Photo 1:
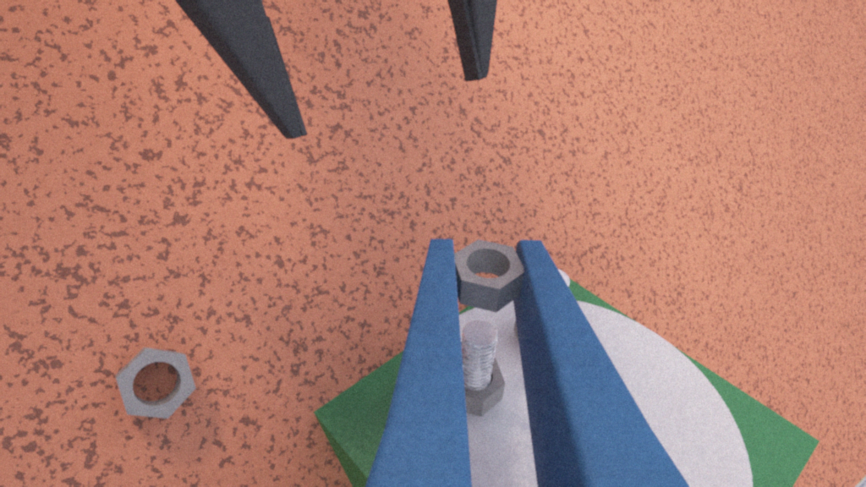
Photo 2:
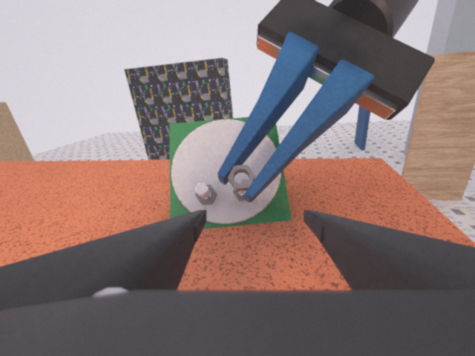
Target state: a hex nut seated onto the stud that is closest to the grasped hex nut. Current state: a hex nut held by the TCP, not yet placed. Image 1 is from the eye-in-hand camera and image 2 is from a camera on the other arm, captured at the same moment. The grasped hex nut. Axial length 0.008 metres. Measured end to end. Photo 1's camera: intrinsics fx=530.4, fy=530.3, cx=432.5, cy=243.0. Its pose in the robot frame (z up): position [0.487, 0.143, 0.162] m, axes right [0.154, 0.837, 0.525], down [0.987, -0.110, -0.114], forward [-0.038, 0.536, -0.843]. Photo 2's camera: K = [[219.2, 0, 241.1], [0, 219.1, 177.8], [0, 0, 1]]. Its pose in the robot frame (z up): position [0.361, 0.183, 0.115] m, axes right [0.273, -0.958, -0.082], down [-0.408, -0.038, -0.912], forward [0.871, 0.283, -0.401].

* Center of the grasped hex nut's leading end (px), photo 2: (241, 179)
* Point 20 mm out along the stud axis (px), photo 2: (243, 176)
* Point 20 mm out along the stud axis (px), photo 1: (486, 280)
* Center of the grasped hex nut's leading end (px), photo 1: (485, 287)
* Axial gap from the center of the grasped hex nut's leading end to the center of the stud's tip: 16.1 mm
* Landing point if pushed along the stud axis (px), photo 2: (241, 185)

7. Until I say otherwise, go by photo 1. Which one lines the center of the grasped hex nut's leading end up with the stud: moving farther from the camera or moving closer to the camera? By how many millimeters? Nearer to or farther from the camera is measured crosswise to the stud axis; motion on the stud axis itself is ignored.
1.6 mm closer

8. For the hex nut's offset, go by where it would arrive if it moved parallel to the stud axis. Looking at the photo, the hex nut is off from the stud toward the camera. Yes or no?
No
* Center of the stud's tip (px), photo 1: (480, 332)
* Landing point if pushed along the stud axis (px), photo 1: (480, 328)
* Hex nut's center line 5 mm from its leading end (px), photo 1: (487, 273)
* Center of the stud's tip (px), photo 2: (243, 184)
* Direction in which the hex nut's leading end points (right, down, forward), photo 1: [-0.01, 0.76, 0.65]

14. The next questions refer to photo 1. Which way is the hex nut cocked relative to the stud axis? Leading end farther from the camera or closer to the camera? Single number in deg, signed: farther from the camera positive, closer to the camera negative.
0

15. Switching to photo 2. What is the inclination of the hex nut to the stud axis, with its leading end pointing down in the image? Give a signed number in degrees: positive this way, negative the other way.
0

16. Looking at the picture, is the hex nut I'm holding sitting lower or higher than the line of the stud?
lower

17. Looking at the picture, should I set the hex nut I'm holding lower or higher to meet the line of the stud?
higher
